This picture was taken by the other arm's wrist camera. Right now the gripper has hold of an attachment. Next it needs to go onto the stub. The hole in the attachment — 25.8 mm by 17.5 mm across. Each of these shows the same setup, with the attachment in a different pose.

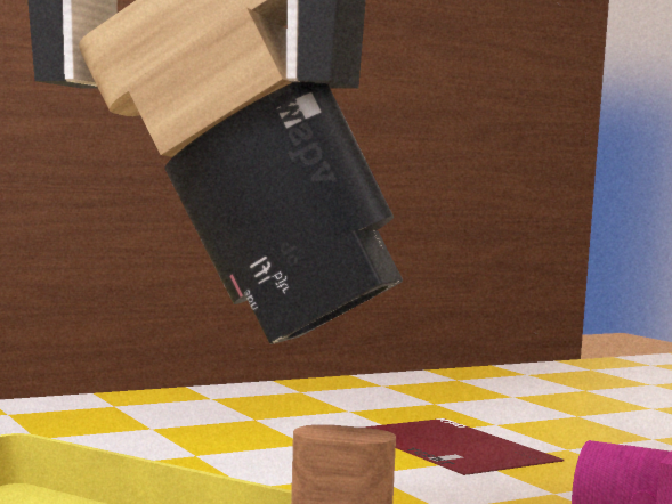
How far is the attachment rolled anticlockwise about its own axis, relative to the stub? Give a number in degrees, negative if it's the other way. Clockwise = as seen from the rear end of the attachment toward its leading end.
-2
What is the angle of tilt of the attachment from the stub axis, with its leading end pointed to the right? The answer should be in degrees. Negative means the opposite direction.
29
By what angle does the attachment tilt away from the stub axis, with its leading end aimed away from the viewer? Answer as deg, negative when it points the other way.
-12
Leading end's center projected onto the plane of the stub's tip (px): (333, 436)
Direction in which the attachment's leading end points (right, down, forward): [0.45, 0.89, -0.01]

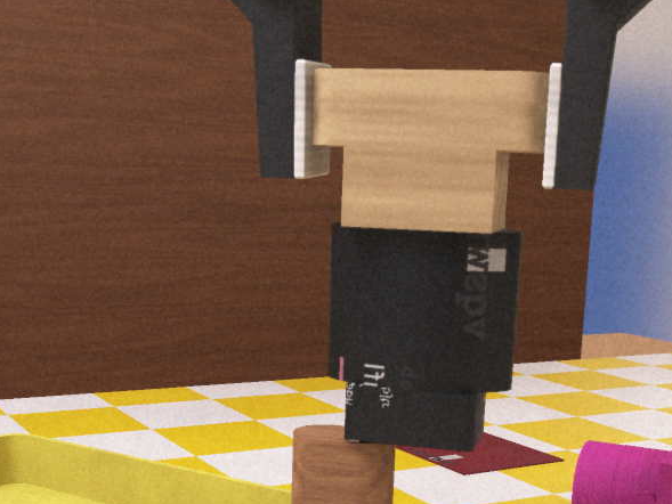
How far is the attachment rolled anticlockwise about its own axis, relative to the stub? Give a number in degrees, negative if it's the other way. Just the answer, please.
0
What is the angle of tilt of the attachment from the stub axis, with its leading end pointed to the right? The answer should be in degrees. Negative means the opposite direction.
0
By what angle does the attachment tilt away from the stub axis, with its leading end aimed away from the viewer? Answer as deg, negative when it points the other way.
0
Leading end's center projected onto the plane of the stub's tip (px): (415, 438)
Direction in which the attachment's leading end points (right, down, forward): [-0.04, 0.98, 0.20]

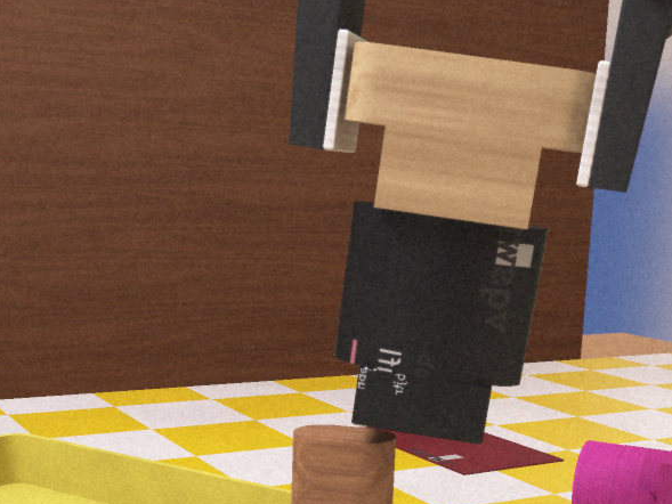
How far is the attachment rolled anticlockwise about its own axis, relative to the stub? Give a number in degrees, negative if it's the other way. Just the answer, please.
8
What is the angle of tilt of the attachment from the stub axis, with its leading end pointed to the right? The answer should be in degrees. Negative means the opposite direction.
-6
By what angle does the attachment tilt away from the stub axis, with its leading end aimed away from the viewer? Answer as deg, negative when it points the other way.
1
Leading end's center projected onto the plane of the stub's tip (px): (417, 440)
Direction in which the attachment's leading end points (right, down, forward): [-0.14, 0.96, 0.23]

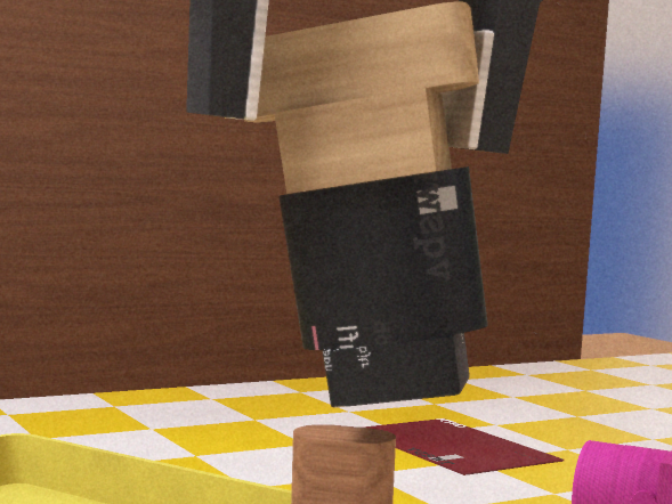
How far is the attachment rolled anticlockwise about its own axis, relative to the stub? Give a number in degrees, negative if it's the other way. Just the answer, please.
1
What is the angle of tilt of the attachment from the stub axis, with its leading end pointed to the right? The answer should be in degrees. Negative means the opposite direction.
11
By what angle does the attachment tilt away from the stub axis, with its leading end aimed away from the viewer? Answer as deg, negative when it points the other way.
-1
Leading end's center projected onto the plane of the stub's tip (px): (399, 439)
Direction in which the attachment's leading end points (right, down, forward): [0.15, 0.97, 0.18]

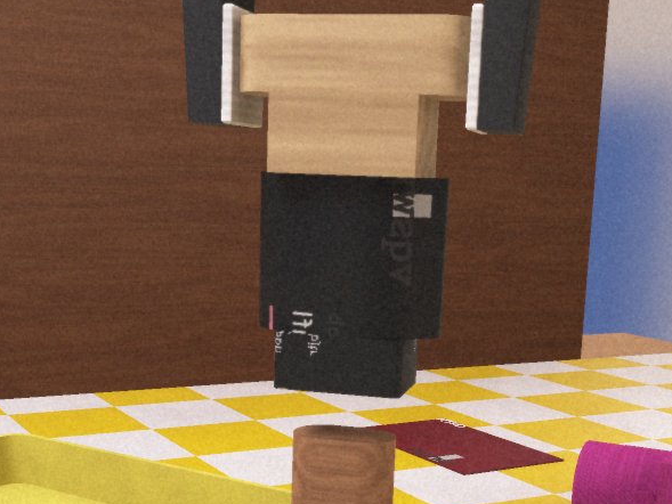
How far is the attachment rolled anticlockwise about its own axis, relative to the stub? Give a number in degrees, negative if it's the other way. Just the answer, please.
0
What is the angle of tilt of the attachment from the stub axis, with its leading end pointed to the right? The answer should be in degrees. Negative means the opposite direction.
0
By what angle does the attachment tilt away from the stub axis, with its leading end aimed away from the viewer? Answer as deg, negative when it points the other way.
0
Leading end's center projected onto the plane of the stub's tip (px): (344, 433)
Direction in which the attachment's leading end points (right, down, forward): [-0.04, 0.98, 0.20]

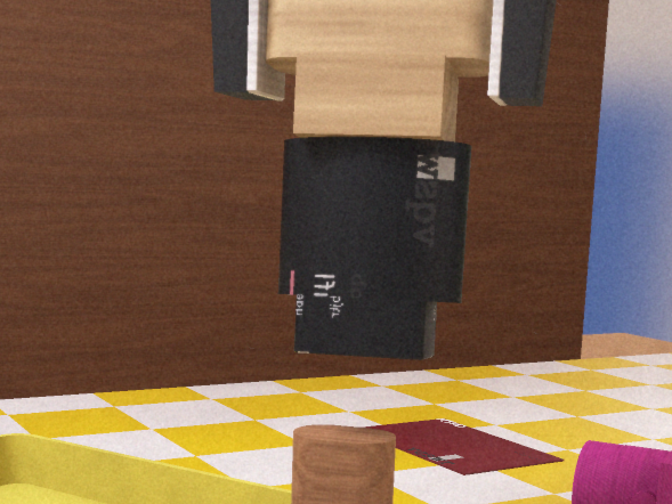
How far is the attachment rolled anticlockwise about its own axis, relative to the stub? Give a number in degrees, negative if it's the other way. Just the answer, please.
2
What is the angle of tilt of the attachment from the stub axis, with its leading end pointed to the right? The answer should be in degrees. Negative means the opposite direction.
-1
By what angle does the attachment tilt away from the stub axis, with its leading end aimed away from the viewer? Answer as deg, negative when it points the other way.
-7
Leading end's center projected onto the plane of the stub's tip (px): (362, 434)
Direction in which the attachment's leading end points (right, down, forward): [-0.05, 0.99, 0.09]

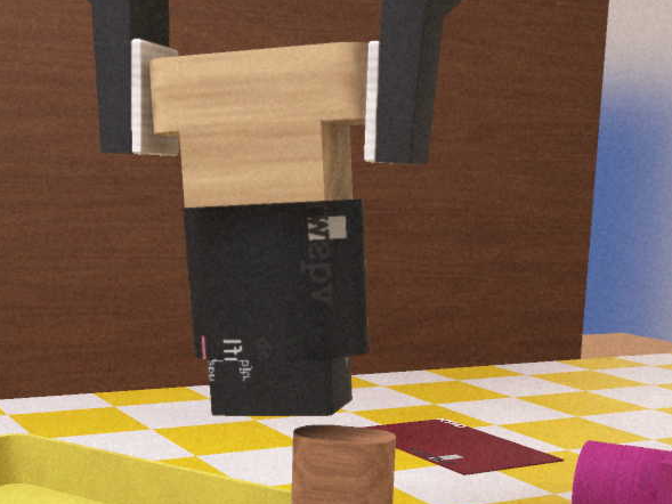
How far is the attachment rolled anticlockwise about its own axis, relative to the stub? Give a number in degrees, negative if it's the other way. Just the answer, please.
0
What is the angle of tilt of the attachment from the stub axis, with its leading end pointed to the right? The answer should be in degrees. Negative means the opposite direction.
5
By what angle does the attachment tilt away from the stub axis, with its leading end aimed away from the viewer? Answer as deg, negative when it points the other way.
-2
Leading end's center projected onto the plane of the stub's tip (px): (283, 426)
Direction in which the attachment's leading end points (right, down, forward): [0.05, 0.98, 0.17]

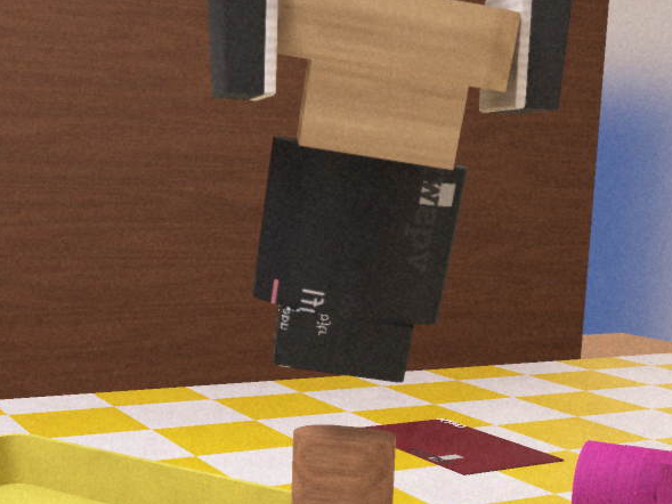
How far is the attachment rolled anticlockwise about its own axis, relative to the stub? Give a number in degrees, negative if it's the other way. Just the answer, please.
18
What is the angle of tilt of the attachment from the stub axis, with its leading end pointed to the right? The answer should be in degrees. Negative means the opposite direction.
-7
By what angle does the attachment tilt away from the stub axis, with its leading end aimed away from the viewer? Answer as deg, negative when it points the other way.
5
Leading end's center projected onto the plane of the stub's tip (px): (334, 434)
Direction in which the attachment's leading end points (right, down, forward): [-0.16, 0.94, 0.29]
